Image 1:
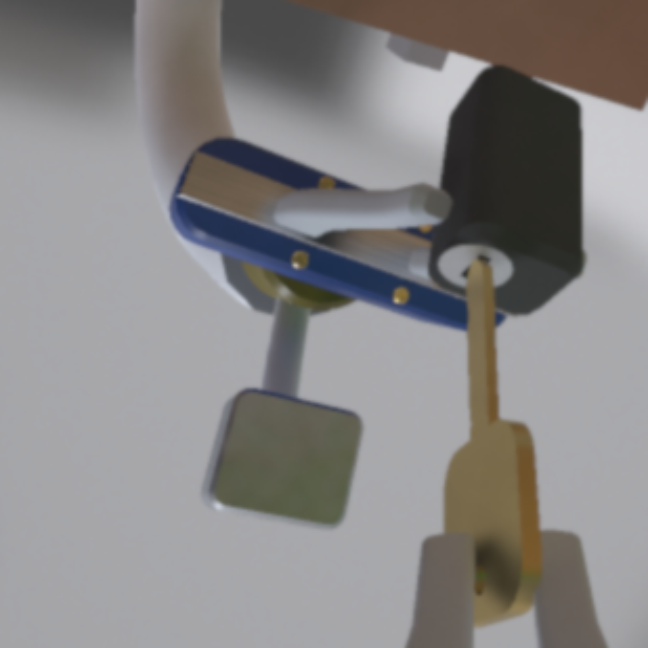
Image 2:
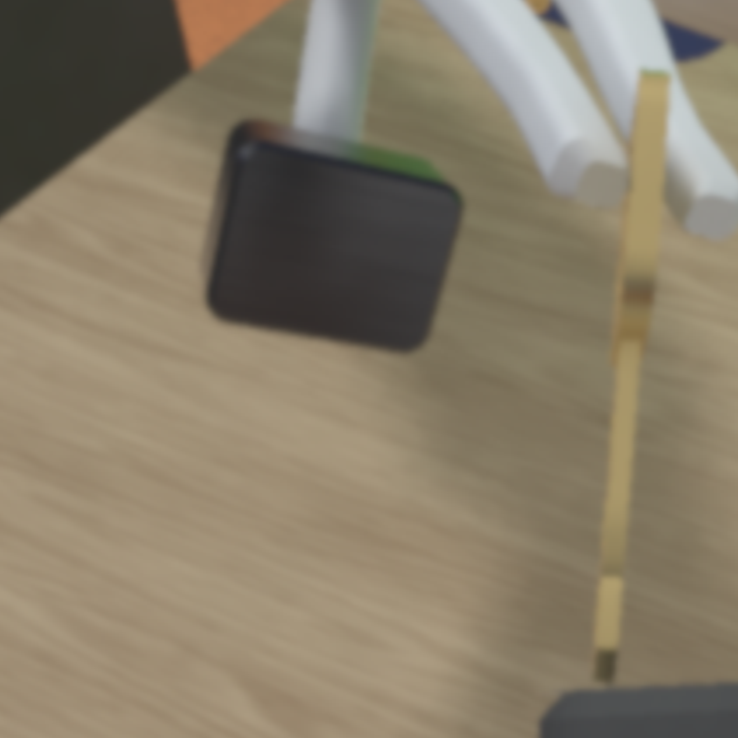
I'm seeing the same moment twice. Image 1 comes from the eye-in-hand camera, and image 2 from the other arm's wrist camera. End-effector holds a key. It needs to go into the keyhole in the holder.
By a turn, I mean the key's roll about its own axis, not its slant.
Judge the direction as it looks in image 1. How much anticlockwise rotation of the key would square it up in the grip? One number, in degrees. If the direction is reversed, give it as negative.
+26.6
